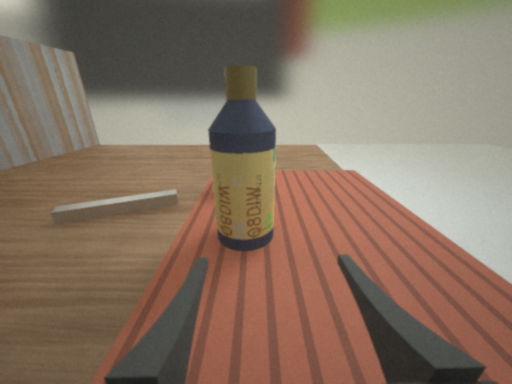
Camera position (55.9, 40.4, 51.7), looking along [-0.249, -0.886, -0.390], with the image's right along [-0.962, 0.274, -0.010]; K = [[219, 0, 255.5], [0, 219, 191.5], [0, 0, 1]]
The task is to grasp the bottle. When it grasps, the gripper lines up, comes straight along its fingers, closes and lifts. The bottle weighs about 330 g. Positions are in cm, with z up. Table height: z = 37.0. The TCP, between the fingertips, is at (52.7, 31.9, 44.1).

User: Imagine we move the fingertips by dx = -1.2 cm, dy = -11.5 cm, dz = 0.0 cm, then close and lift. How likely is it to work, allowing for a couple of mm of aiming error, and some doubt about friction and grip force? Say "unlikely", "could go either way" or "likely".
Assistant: could go either way

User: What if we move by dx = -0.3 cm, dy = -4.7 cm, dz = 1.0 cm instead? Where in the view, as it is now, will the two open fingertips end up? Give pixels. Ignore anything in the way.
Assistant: (205, 203) and (302, 201)

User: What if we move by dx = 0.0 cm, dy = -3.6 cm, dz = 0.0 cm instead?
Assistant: (203, 224) and (304, 222)

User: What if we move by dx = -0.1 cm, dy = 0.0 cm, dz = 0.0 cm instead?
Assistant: (209, 260) and (338, 258)

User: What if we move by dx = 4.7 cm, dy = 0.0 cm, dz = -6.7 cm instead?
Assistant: (136, 368) and (251, 365)

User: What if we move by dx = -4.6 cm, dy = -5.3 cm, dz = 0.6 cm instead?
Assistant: (262, 198) and (348, 197)

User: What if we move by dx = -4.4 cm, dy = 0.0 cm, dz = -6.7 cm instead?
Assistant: (283, 326) and (380, 323)

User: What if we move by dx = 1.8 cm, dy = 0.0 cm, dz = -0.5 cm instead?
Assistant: (172, 275) and (305, 272)
